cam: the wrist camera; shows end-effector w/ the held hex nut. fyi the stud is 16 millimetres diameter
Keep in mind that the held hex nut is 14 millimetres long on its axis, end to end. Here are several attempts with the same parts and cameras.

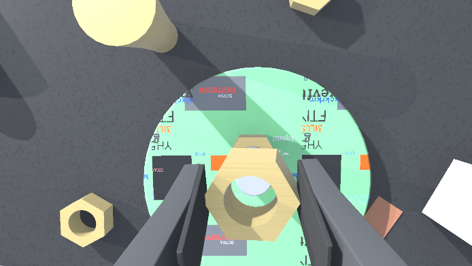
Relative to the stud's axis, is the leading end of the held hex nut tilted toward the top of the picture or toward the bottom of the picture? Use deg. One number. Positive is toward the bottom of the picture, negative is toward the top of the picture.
-7
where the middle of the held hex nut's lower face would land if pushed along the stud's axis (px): (253, 166)
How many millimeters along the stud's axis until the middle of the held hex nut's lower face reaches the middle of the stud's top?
Can't tell exactly from nearly end-on: roughly 27 to 42 mm. A look from the side would help.

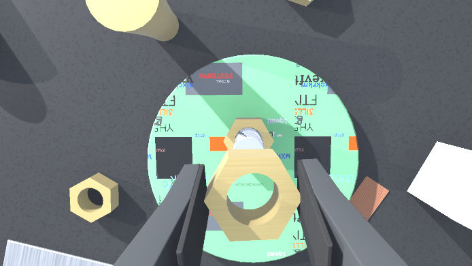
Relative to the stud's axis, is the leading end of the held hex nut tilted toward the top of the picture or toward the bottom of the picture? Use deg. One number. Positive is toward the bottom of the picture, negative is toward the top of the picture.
-1
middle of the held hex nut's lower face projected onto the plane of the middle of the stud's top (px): (249, 159)
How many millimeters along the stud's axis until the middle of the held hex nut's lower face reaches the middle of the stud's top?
Can't tell exactly from nearly end-on: roughly 42 to 59 mm. A look from the side would help.

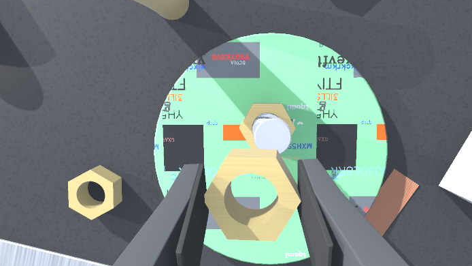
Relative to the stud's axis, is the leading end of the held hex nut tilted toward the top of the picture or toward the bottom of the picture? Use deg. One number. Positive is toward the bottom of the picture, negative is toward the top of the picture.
-2
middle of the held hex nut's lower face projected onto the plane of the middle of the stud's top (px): (253, 169)
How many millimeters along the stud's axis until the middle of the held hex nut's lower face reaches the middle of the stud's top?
Can't tell exactly from nearly end-on: roughly 23 to 38 mm. A look from the side would help.

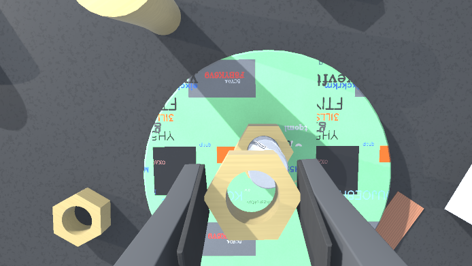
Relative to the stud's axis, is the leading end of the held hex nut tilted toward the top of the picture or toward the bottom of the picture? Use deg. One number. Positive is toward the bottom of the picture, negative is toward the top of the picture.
4
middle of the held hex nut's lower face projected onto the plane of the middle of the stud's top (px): (251, 178)
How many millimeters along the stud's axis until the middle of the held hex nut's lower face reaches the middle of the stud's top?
Can't tell exactly from nearly end-on: roughly 12 to 25 mm. A look from the side would help.

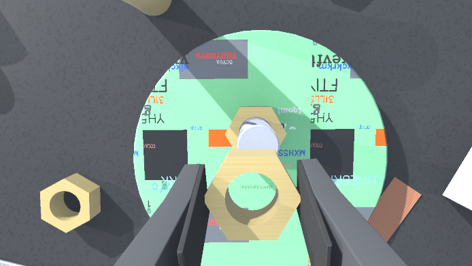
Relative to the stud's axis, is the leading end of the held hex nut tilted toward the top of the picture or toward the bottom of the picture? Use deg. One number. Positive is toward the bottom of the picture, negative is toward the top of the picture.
0
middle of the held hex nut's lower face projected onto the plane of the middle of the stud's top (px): (251, 179)
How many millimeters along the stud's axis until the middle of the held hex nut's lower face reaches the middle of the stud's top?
Can't tell exactly from nearly end-on: roughly 8 to 21 mm. A look from the side would help.

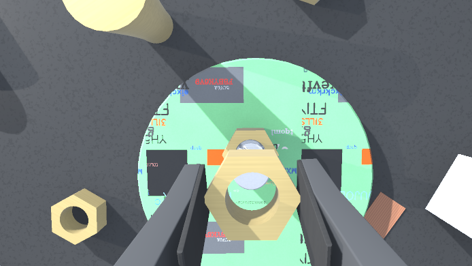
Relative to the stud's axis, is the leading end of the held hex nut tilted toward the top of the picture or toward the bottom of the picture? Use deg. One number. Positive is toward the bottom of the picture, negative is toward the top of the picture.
0
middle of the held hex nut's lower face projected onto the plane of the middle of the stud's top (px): (251, 171)
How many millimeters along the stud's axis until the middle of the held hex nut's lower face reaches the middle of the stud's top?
Can't tell exactly from nearly end-on: roughly 21 to 35 mm. A look from the side would help.

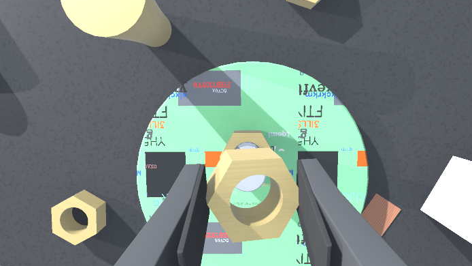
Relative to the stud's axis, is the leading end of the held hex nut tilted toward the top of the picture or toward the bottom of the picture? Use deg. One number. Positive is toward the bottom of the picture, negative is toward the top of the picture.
-5
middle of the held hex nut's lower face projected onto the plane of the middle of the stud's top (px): (247, 169)
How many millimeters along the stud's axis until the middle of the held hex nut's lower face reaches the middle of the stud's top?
Can't tell exactly from nearly end-on: roughly 23 to 38 mm. A look from the side would help.

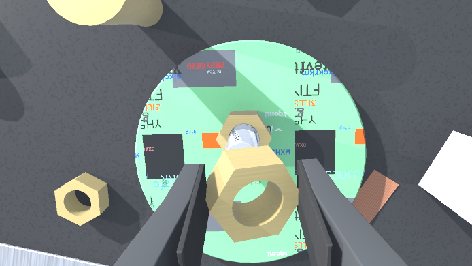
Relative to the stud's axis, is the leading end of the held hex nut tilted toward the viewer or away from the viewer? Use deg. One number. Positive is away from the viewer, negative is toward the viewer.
-9
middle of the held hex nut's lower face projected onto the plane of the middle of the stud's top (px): (246, 159)
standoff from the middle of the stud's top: 27 mm
